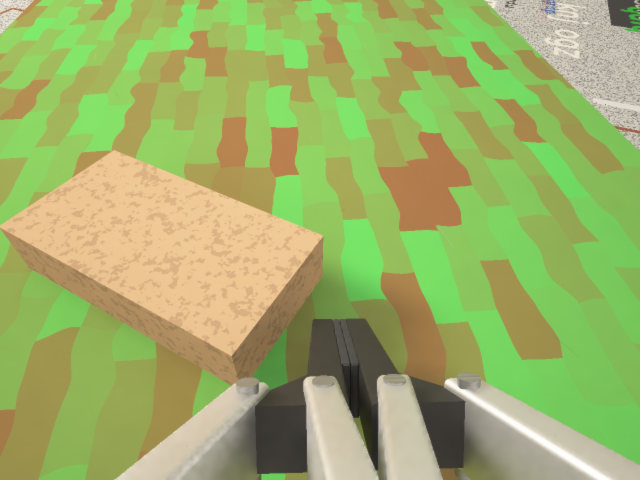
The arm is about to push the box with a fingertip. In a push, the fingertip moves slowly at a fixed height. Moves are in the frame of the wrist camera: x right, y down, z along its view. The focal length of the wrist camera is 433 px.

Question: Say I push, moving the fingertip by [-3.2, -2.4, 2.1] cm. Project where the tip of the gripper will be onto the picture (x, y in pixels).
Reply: [249, 263]

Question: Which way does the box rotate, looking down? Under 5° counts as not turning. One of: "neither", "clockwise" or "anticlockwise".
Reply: anticlockwise
